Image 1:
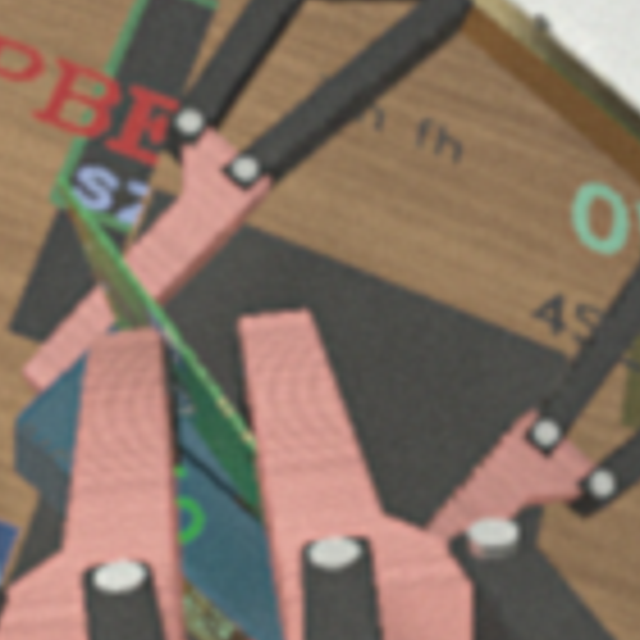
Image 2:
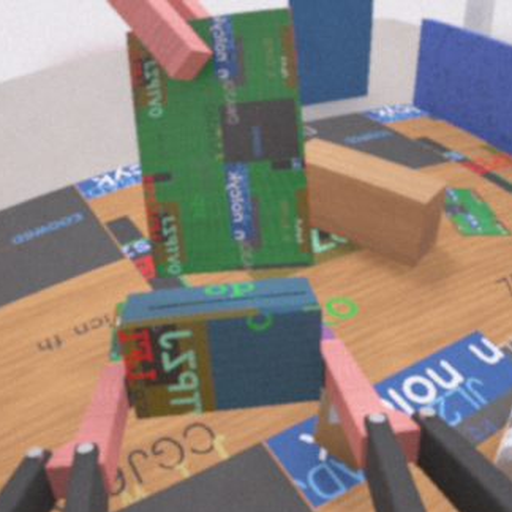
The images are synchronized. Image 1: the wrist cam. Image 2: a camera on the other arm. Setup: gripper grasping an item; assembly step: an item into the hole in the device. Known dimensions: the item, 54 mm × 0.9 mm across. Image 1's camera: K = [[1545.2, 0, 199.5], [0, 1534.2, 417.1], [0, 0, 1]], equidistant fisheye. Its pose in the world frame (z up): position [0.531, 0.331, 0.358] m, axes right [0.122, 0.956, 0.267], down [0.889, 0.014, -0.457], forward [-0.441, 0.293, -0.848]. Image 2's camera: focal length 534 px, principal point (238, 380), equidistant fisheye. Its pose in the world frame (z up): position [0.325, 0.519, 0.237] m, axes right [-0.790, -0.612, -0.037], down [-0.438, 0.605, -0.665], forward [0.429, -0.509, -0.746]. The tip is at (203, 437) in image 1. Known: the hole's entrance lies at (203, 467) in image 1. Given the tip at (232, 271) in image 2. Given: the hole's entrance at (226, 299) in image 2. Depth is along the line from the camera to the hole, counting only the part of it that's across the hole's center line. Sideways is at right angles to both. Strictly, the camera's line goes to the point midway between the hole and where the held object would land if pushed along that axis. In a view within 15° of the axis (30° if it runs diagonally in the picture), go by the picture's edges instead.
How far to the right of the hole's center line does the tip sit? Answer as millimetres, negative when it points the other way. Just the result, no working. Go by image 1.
-2.0
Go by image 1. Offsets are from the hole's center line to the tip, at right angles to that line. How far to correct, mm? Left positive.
-2.0 mm
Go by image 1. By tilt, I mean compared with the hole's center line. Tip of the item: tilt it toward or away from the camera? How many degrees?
Toward, 11.3°
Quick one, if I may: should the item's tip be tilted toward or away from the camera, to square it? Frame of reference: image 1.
Toward
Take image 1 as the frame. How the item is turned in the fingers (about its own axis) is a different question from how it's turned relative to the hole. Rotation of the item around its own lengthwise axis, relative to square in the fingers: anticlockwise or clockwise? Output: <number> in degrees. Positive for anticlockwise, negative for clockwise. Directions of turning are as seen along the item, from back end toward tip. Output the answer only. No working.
29.1
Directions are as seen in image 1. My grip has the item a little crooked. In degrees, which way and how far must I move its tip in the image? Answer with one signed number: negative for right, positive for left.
3.3°
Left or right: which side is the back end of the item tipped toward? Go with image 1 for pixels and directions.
Left
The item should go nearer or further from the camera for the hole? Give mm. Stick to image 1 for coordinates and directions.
Nearer, 2.0 mm.
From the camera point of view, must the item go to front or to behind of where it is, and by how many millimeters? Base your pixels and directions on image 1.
To front, 2.0 mm
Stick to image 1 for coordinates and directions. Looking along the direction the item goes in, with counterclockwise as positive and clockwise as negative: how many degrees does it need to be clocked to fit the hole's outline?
12.0°
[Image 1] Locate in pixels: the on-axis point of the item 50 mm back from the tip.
(197, 398)
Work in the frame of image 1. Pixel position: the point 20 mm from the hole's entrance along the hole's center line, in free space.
(216, 438)
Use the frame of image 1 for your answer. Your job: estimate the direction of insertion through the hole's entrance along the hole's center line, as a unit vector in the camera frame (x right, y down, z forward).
[-0.11, 0.28, 0.95]
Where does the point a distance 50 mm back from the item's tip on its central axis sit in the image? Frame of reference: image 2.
(216, 121)
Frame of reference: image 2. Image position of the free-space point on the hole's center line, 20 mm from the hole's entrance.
(221, 244)
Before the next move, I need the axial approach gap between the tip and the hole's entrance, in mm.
10.7 mm
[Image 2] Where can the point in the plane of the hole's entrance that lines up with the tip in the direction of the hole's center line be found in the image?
(234, 300)
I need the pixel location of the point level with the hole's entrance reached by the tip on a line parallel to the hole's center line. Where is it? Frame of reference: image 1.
(196, 453)
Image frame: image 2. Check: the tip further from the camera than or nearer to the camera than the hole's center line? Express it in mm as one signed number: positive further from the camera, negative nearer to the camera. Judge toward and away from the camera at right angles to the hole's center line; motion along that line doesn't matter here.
-1.1
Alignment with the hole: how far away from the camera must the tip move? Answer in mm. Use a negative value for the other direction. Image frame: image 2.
1.1
